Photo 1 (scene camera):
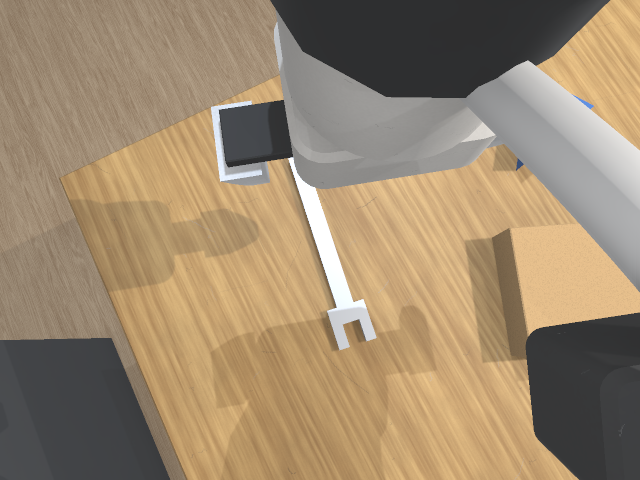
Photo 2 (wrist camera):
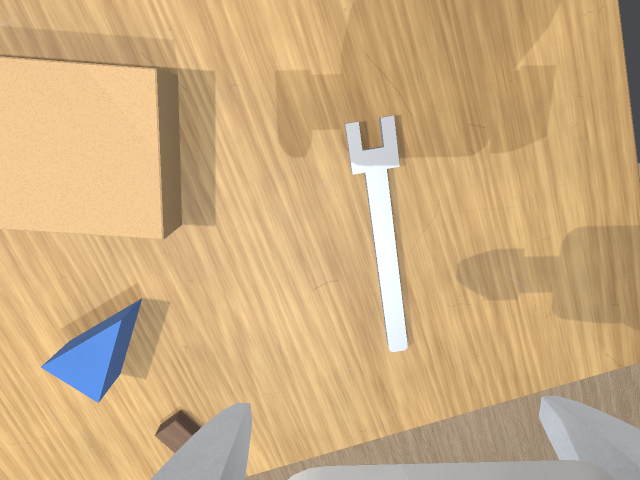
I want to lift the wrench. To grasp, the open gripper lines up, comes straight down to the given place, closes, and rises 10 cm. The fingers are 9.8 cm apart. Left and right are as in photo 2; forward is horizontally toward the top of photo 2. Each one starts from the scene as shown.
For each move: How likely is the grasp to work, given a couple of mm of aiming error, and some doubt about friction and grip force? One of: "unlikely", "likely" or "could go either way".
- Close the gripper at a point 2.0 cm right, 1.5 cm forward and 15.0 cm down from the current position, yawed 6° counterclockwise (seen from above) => could go either way
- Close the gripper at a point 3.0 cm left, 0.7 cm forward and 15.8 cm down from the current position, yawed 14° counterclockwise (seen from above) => unlikely
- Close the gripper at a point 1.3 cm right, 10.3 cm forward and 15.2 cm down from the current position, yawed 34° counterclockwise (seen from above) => unlikely
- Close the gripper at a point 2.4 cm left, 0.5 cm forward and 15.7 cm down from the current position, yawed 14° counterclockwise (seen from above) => unlikely
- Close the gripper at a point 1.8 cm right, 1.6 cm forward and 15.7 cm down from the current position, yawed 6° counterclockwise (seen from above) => likely
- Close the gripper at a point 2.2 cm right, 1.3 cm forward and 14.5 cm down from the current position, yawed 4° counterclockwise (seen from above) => unlikely
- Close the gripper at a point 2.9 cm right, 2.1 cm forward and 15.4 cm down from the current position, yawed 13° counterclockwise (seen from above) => likely
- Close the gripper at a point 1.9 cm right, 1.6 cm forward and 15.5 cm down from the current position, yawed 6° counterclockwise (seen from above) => likely
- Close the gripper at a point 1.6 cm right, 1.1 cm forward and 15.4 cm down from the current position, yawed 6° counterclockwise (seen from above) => likely
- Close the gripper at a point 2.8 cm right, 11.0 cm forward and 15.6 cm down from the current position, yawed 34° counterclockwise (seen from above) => unlikely
